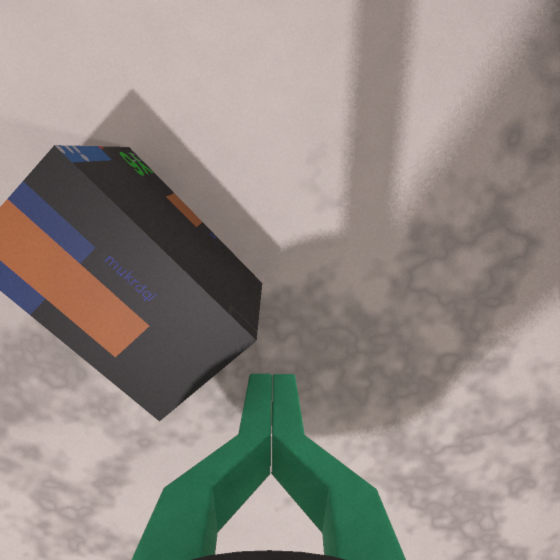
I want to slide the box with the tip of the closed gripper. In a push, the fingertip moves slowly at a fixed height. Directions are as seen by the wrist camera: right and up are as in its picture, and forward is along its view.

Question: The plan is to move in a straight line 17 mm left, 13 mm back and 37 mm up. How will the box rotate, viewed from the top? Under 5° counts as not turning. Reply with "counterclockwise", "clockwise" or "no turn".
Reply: counterclockwise

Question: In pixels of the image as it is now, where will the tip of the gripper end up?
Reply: (221, 299)

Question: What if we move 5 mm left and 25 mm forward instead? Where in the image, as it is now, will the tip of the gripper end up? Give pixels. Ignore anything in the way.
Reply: (262, 378)

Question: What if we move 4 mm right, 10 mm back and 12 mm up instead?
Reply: (281, 368)

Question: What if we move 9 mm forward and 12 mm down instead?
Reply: (272, 418)
